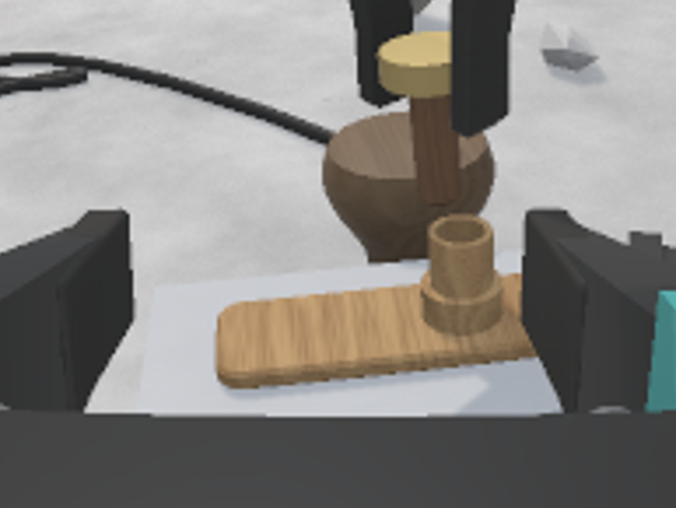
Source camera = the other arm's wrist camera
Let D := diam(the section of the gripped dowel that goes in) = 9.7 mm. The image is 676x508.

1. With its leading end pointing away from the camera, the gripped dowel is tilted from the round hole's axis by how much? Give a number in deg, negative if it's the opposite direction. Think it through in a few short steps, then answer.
If it were straight, the gripped dowel would be seen about 62° from end-on
It's seen about 61° from end-on
Its tail end leans 62 - 61 = 1° closer to the camera, so its leading end points farther from the camera
Answer: 1
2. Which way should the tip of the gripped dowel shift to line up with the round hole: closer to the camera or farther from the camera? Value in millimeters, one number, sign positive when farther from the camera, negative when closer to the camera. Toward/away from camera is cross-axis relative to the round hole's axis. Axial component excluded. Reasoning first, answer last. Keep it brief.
Leading end at (440, 198), round hole at (460, 230)
Gap along the axis ≈ 0.3 mm
Pushed straight in, it lands at (440, 199)
Its miss has a component of 31.4 px farther from the camera
Scale that way ≈ 2.36 px/mm
Offset = 31.4 / 2.36 = 13.3 mm
Answer: -13.3
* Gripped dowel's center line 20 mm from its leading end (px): (433, 113)
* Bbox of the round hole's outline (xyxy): [436, 218, 485, 243]
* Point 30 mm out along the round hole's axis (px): (457, 93)
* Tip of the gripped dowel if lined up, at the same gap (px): (460, 229)
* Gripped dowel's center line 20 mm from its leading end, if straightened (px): (437, 112)
